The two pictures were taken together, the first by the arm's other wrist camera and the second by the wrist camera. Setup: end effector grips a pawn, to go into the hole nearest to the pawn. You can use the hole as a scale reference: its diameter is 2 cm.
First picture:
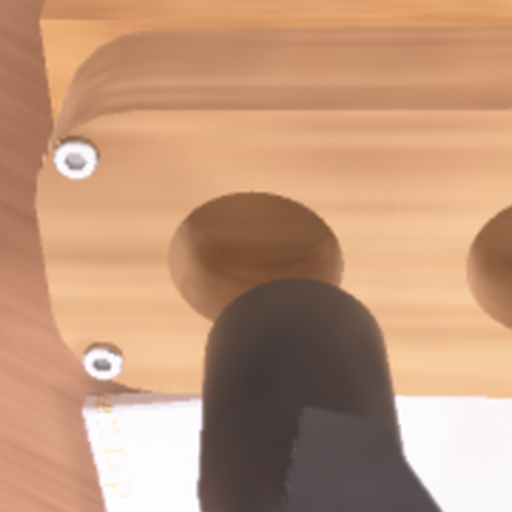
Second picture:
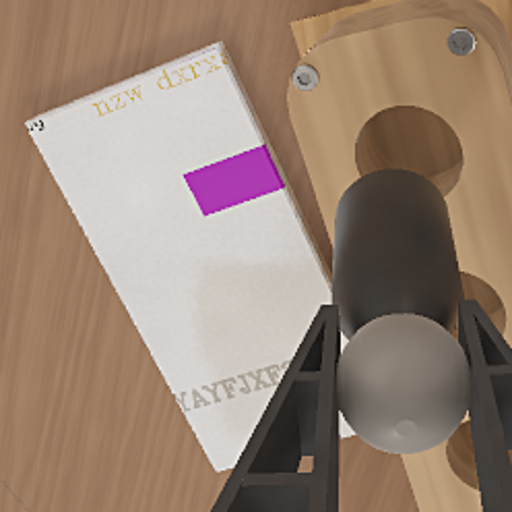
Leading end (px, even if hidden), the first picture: [295, 358]
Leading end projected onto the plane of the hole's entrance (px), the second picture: [406, 184]
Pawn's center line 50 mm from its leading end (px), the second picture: [405, 411]
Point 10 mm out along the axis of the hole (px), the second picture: [398, 179]
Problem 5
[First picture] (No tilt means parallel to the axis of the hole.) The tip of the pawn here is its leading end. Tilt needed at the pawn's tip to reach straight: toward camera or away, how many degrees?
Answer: Toward, 12°
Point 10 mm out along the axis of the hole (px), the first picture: [249, 319]
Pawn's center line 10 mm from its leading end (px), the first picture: [297, 405]
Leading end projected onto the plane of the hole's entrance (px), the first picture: [301, 277]
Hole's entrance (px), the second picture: [408, 157]
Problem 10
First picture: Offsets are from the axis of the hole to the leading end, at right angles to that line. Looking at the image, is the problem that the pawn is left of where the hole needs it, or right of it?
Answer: It's right of it.
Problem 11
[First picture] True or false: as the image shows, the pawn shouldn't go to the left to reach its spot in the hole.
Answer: False
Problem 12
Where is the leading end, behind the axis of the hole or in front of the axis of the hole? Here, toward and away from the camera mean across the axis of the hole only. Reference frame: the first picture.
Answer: Behind
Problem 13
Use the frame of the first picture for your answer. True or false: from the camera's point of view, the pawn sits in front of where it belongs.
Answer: False
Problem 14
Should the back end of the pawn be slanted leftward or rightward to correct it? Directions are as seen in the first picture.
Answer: It should be slanted leftward.
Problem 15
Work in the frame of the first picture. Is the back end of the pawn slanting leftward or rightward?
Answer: It slants rightward.
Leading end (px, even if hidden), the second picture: [391, 219]
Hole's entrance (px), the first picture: [255, 264]
